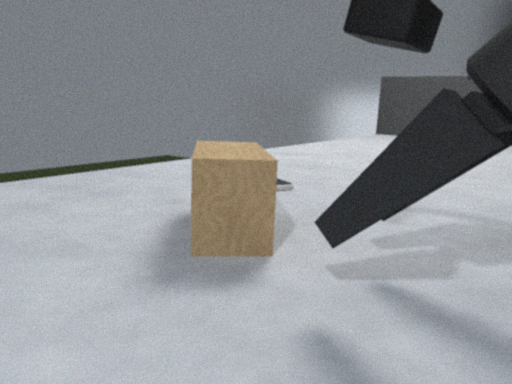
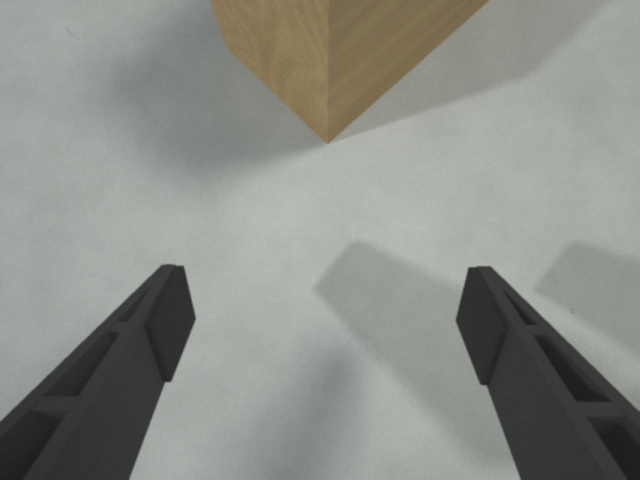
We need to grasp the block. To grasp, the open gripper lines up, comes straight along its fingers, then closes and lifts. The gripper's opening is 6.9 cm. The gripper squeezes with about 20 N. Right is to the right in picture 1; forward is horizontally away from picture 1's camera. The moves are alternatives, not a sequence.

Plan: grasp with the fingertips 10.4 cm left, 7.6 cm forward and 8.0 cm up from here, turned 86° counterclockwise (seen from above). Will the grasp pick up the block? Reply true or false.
false

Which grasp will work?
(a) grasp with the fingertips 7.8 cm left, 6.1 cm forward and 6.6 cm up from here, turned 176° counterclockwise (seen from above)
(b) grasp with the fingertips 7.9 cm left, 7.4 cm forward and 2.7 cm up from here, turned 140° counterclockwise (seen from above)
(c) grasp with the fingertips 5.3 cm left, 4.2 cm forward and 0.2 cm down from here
(b)

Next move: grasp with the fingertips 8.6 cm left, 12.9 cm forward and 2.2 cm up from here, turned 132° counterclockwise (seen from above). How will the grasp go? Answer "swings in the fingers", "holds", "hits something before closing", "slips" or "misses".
holds

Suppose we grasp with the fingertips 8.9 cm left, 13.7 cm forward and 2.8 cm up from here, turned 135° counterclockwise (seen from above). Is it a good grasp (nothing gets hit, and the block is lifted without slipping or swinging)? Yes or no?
Yes

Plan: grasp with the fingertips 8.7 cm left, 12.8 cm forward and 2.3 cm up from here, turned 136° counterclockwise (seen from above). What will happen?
It's held firmly, and lifts cleanly.

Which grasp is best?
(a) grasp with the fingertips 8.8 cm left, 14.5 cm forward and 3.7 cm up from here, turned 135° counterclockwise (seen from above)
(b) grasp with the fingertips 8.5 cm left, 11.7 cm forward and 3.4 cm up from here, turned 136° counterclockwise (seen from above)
(b)
